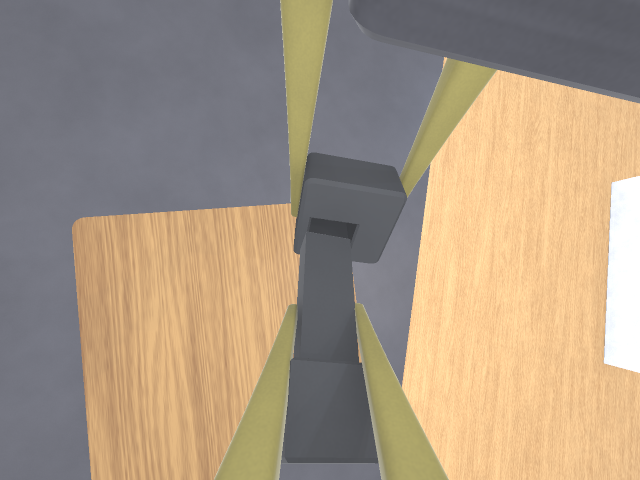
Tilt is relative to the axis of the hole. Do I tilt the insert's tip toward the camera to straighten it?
No.
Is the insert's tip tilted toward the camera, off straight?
Yes.
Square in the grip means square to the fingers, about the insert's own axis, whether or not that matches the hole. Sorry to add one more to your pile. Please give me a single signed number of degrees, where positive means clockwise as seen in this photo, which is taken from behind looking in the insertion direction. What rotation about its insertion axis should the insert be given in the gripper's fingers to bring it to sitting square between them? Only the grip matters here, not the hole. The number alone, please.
-15
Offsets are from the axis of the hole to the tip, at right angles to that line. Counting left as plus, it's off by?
3.2 mm
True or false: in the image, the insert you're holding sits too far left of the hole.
True
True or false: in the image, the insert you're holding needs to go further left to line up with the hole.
False
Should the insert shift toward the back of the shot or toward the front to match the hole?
Toward the back
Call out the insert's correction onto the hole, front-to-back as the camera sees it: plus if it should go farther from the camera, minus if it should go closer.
+2.9 mm
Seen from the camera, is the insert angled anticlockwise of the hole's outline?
No
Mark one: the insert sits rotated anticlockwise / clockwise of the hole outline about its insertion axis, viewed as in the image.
clockwise
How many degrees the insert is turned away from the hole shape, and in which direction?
4° clockwise
